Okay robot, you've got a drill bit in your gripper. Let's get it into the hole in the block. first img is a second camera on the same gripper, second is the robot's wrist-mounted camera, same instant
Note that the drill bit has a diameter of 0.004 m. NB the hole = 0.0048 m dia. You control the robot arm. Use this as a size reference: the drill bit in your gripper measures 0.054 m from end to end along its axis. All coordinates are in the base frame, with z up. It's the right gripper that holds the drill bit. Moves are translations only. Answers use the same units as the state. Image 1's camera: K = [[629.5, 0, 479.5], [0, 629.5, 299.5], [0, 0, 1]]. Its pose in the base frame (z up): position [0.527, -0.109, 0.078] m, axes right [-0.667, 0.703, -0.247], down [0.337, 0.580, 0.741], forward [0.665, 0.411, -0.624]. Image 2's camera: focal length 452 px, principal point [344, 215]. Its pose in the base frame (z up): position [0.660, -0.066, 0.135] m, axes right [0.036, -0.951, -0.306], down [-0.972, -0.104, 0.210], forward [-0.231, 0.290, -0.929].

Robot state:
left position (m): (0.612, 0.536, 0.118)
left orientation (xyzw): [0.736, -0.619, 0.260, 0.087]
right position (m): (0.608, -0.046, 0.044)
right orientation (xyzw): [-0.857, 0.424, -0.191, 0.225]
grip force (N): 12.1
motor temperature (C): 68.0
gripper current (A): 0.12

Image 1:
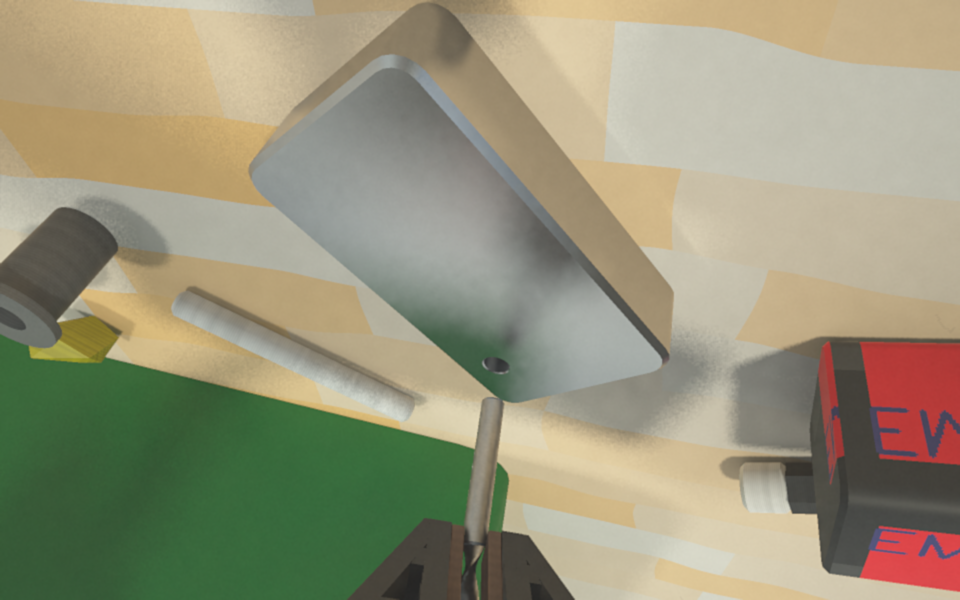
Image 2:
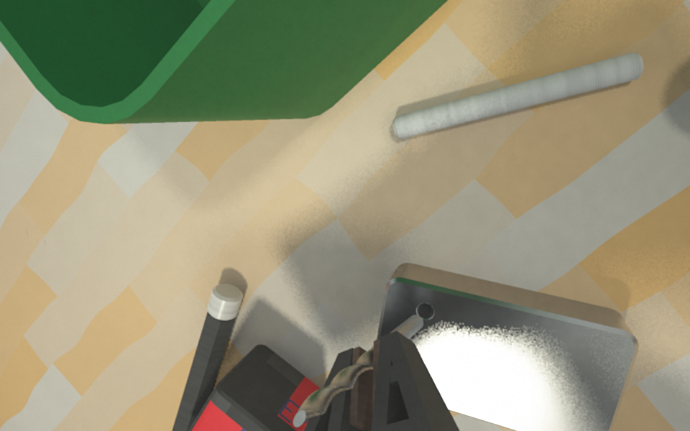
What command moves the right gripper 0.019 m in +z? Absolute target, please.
(0.608, -0.046, 0.063)
